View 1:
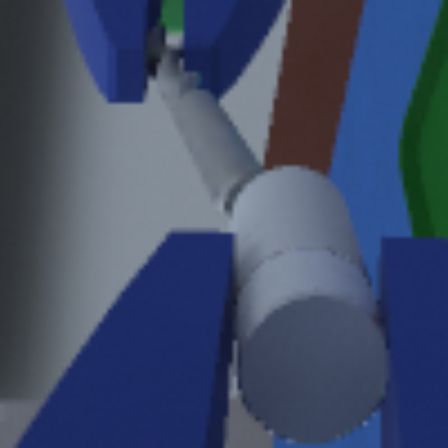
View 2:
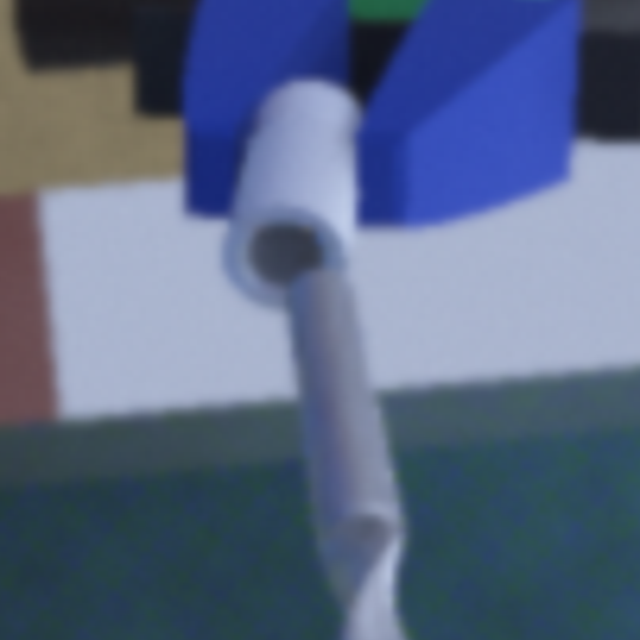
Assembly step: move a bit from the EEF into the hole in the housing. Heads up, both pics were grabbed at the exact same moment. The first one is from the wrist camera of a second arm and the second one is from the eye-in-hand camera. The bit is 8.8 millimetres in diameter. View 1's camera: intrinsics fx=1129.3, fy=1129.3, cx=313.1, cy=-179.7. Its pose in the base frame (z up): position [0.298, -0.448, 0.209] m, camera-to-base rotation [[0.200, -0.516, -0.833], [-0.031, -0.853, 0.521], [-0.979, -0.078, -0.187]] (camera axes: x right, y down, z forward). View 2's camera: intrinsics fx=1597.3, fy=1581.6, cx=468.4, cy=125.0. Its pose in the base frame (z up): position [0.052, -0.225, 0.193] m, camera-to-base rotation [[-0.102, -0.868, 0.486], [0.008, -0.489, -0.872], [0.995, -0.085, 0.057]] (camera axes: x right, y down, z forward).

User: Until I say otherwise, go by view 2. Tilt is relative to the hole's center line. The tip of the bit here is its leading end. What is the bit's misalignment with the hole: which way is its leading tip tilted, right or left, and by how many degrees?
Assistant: Left, 10 degrees
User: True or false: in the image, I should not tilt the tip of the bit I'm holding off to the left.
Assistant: True
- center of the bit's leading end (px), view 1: (248, 203)
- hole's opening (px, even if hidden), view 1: (289, 225)
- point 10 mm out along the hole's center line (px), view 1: (284, 197)
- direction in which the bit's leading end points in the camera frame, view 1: [0.27, 0.04, -0.96]
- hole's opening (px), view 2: (284, 259)
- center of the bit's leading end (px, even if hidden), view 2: (319, 294)
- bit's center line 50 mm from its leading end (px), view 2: (366, 570)
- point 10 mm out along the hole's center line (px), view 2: (275, 301)
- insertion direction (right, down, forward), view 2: [0.00, -0.45, 0.89]
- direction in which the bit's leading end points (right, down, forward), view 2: [-0.17, -0.45, 0.88]
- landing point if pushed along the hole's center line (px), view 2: (325, 260)
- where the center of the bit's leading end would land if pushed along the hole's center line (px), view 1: (250, 226)
